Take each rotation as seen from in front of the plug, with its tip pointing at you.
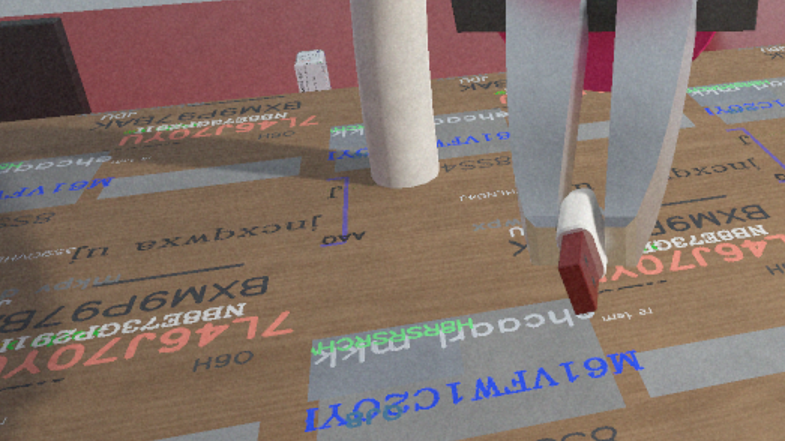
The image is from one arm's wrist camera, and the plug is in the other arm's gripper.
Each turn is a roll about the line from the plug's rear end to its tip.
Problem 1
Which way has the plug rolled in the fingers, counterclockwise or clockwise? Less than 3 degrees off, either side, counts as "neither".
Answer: counterclockwise
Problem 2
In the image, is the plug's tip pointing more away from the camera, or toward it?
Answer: toward
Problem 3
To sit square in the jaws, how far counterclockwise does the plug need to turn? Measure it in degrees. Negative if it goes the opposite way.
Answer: -15
